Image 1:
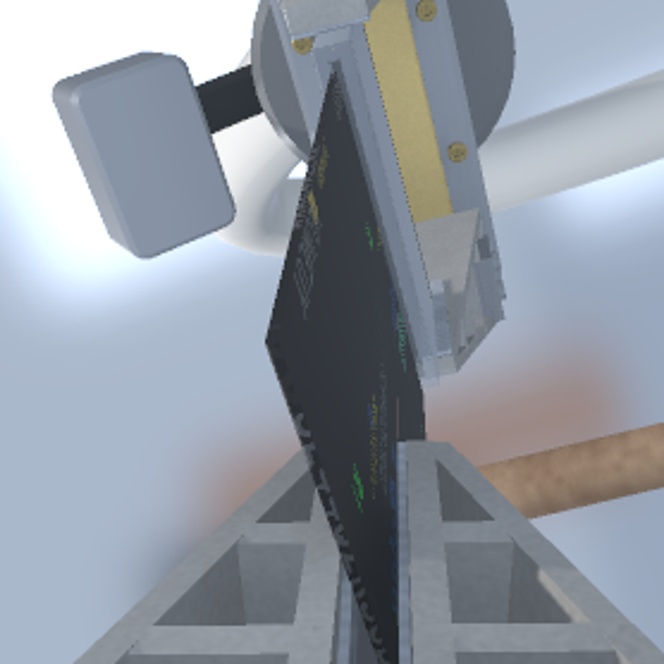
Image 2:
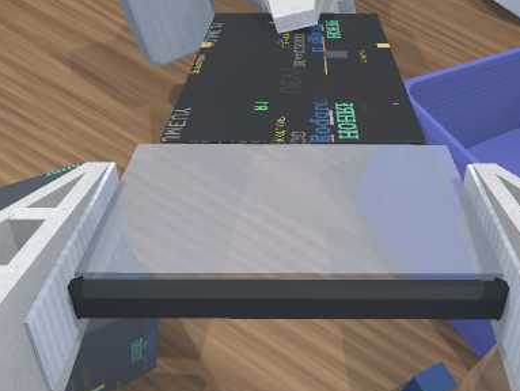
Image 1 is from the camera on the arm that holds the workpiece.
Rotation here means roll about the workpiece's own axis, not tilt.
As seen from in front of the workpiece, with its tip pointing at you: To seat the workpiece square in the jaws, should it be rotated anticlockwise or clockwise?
anticlockwise
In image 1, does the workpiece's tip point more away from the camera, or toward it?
away
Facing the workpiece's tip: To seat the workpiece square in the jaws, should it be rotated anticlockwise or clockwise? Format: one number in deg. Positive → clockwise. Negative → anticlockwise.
-14
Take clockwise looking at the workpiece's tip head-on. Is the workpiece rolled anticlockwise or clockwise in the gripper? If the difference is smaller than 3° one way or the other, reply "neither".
clockwise
